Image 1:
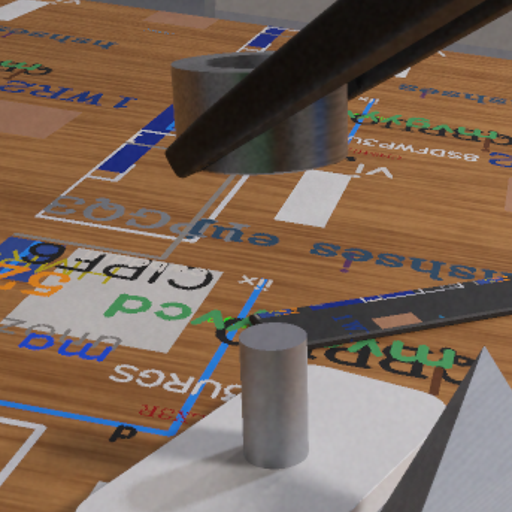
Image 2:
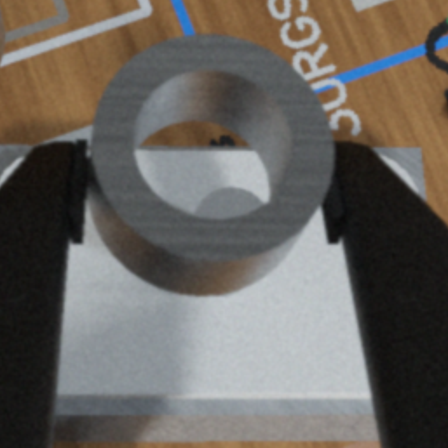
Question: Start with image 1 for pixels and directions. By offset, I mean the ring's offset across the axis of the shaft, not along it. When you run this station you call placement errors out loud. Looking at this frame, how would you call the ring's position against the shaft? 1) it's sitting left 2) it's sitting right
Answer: 1

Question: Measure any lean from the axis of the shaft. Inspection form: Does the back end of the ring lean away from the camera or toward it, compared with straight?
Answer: The back end leans 4° away from the camera.

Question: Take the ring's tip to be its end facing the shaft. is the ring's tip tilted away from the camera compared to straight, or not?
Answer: no

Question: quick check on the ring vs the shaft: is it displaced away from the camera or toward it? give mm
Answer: toward the camera, 9.7 mm
